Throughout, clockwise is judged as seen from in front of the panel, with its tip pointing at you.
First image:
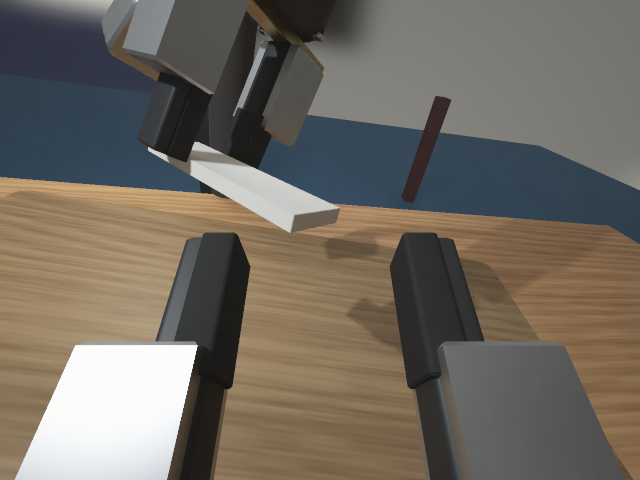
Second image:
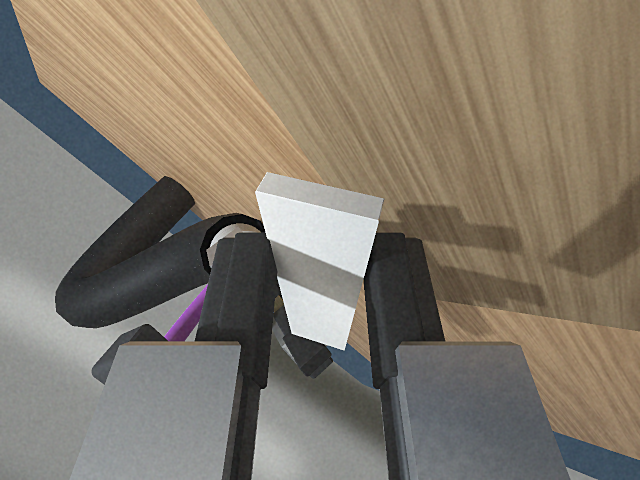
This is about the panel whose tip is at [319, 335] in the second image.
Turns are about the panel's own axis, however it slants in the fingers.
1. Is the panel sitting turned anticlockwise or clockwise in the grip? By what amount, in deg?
Anticlockwise, 17.5 degrees
